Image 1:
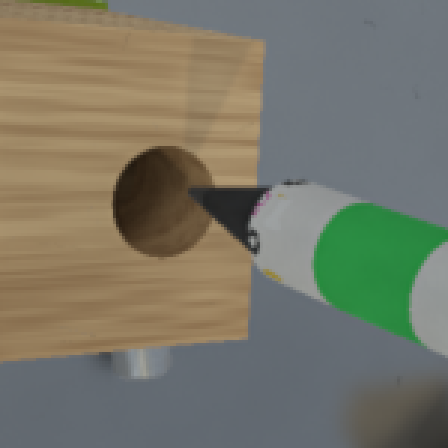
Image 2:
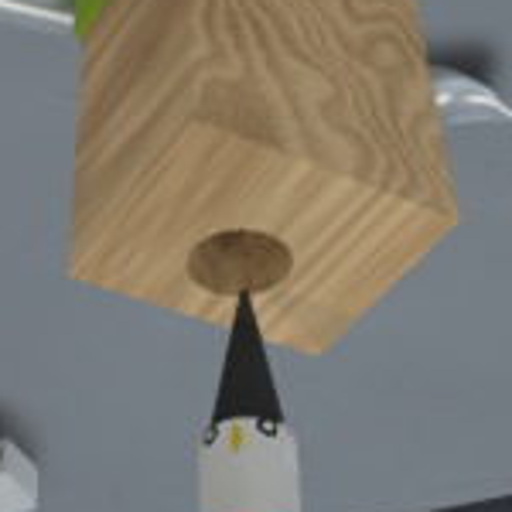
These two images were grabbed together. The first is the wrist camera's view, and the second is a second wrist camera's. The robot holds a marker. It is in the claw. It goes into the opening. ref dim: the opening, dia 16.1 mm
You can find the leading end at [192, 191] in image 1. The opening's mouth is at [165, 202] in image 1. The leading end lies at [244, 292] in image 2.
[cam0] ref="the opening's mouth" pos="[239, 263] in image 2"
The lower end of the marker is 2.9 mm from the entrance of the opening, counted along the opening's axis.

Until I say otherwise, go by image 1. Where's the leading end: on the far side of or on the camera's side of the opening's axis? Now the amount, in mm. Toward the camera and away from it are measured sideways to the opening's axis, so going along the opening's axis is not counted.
2 mm to the far side
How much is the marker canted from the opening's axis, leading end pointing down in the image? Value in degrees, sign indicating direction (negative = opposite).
-0.4
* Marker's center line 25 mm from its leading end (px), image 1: [290, 230]
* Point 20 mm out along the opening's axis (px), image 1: [238, 231]
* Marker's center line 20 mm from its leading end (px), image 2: [247, 408]
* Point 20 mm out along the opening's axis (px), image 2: [245, 377]
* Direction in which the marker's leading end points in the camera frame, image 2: [-0.02, -0.68, 0.73]
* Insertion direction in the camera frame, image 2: [-0.04, -0.67, 0.74]
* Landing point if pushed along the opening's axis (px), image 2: [243, 276]
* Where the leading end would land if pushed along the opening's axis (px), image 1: [181, 188]
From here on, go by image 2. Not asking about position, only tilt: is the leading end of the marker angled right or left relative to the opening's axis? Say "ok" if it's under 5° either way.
ok
